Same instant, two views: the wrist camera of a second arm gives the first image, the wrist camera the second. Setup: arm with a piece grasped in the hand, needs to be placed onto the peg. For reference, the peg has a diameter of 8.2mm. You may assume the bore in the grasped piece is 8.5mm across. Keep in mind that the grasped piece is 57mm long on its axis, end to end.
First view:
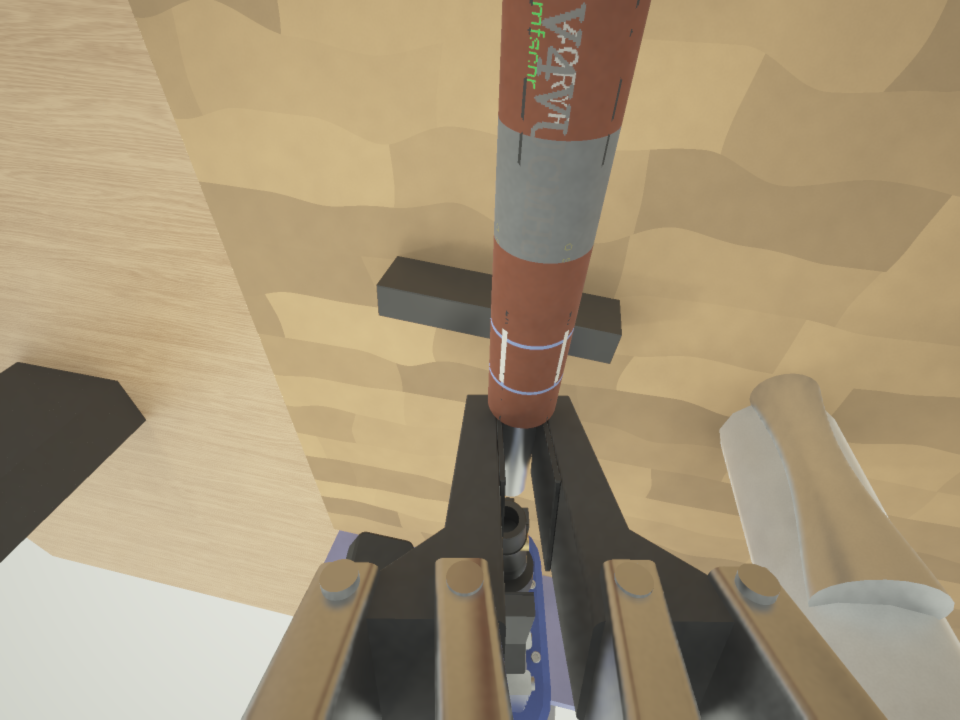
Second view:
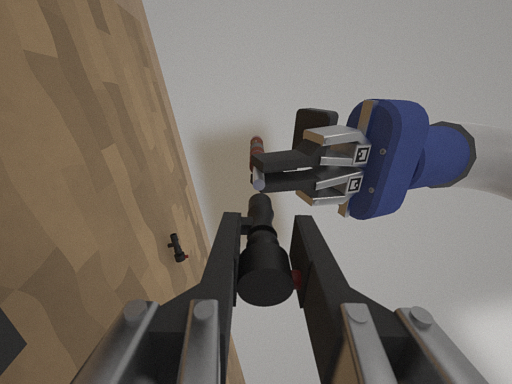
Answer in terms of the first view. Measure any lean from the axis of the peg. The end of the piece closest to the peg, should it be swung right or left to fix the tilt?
It should be swung right.
